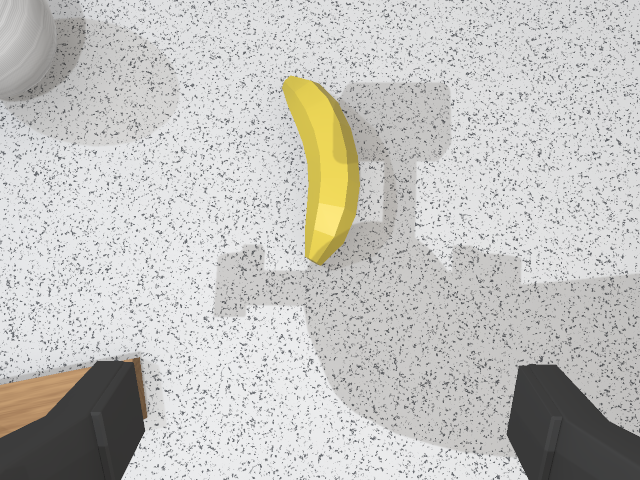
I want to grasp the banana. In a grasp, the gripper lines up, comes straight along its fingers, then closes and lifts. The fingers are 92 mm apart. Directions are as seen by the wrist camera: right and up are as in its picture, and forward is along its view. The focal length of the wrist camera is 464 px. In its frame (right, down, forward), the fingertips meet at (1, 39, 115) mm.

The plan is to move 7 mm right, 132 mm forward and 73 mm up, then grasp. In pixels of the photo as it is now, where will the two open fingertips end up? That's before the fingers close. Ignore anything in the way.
(248, 176) and (421, 177)

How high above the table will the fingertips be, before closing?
11 mm

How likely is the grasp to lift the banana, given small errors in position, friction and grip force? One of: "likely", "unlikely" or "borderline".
likely
